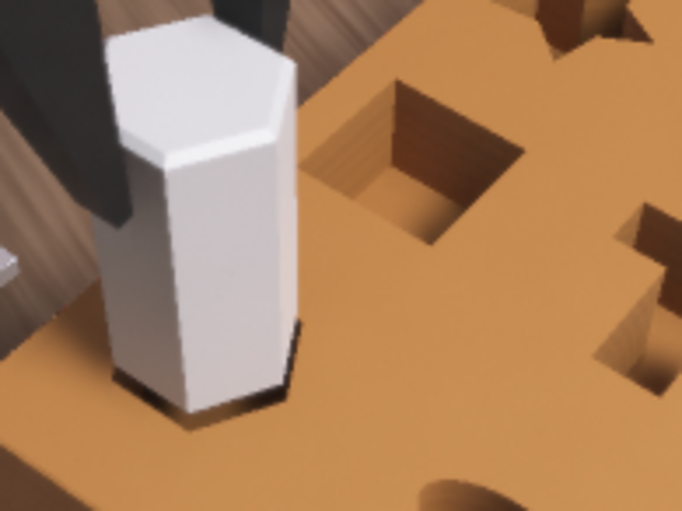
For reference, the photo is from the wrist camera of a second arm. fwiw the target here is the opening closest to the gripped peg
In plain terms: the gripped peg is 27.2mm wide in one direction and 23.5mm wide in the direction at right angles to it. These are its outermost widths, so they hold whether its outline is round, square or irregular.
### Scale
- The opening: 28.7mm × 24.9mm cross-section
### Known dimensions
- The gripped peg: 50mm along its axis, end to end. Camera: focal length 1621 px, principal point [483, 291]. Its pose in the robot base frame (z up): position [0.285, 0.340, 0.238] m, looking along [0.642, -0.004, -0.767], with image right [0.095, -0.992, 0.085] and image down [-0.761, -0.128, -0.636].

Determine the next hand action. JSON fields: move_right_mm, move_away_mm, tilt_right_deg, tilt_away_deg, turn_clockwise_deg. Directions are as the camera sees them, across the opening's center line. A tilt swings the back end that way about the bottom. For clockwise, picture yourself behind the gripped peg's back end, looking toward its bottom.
{"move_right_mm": 0.0, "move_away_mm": 0.0, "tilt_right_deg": 0, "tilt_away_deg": 0, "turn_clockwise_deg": 0}

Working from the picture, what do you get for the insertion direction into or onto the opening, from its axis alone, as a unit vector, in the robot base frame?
[0.00, 0.00, -1.00]

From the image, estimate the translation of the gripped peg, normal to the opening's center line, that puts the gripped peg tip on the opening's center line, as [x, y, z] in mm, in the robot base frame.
[0.0, 0.0, 0.0]
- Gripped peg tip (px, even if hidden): [207, 341]
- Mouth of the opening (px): [208, 350]
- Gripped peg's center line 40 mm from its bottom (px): [192, 141]
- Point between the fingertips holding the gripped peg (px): [182, 142]
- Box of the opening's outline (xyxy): [113, 278, 300, 428]
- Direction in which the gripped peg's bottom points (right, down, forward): [-0.08, 0.64, 0.76]
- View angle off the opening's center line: 38°
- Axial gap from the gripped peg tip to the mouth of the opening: 2.2 mm
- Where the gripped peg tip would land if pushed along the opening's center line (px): [208, 350]
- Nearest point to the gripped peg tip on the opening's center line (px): [208, 341]
